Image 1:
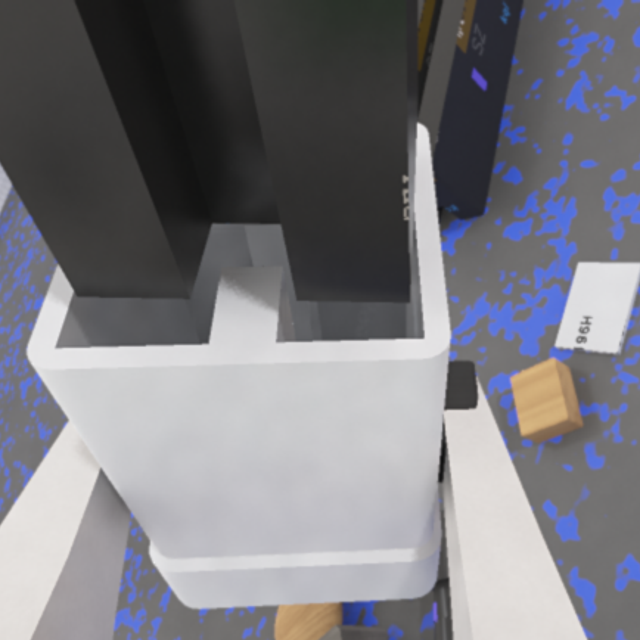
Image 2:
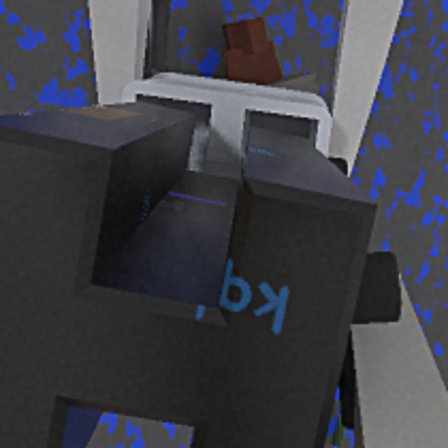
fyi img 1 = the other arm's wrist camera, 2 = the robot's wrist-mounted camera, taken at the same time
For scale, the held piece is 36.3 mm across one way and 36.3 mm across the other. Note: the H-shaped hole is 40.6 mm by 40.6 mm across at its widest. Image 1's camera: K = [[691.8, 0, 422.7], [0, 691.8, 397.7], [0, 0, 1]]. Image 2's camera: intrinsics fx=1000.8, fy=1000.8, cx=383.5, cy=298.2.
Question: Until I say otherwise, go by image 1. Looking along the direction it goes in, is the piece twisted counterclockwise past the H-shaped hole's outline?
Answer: No.

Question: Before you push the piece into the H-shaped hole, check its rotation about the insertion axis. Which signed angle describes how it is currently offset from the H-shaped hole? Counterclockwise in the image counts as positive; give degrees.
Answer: -4.5°

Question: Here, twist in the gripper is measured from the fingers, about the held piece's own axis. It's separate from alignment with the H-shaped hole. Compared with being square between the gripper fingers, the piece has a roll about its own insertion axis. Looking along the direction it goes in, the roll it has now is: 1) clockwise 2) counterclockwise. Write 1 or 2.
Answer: 1

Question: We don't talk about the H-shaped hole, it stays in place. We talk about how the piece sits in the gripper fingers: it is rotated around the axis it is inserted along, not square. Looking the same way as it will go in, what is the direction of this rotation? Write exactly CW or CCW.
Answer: CW

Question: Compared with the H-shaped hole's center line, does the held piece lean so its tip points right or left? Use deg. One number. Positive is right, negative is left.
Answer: 1.6

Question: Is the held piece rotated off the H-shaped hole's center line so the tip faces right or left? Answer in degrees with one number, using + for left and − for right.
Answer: -1.6
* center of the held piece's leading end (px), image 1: [269, 200]
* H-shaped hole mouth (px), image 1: [257, 224]
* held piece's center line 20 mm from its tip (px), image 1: [235, 41]
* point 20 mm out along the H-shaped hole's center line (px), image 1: [226, 72]
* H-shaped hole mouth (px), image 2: [218, 196]
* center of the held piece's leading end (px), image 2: [208, 200]
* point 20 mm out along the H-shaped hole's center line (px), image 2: [212, 208]
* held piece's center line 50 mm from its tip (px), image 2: [196, 230]
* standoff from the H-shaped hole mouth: 3.2 mm
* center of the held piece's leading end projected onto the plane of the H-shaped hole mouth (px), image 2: [209, 198]
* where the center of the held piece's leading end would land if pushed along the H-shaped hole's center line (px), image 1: [273, 220]

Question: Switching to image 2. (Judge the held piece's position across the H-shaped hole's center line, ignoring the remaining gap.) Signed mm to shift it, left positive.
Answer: -2.1 mm
